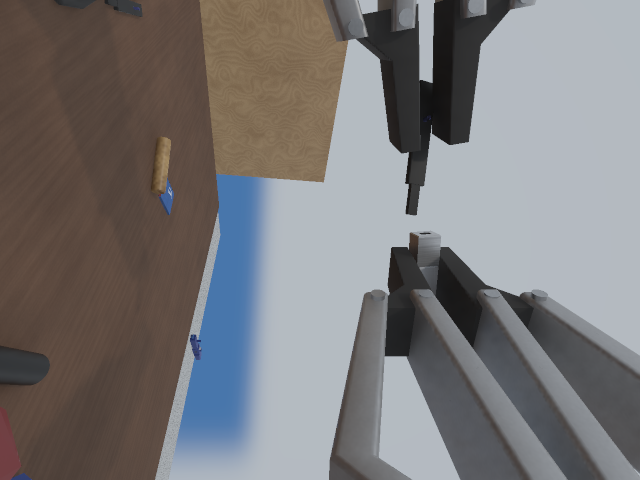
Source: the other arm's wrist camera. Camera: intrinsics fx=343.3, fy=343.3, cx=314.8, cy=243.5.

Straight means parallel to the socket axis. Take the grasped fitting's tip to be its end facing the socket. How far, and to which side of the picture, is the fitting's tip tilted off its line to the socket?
3.7° to the left

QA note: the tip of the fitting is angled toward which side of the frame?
Left

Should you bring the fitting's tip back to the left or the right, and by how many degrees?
The right, 3.7°

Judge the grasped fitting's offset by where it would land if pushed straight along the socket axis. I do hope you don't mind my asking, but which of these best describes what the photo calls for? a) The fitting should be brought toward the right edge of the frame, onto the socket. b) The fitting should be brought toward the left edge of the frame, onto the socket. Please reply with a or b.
a

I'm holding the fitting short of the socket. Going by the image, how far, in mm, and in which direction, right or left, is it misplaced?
5.9 mm, left

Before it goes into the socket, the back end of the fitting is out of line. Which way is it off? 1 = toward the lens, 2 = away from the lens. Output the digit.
2

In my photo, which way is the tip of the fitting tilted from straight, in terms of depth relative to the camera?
Toward the camera

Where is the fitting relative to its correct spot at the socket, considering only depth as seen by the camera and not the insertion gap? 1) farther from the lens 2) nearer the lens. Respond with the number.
2
